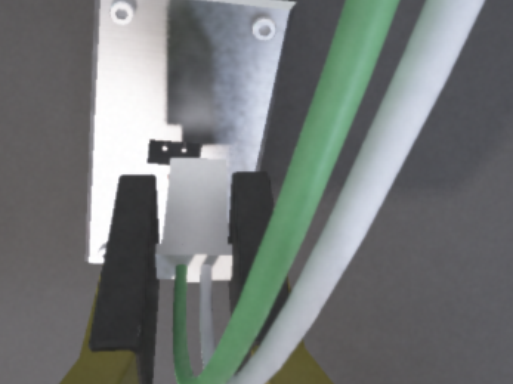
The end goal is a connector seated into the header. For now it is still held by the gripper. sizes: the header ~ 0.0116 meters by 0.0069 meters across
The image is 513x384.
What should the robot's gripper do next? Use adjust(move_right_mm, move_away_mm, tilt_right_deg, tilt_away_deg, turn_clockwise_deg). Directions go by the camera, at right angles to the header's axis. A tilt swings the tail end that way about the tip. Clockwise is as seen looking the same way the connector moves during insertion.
adjust(-5.3, 0.2, 1, -8, 7)
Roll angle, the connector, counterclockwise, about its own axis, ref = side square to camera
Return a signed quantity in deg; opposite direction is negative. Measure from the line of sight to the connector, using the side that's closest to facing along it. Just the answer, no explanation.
1.8
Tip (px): (198,168)
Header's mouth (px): (174,153)
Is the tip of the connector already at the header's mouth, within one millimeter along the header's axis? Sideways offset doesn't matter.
No
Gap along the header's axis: 4.7 mm
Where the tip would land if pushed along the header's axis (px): (198,153)
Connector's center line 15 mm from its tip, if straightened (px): (197,225)
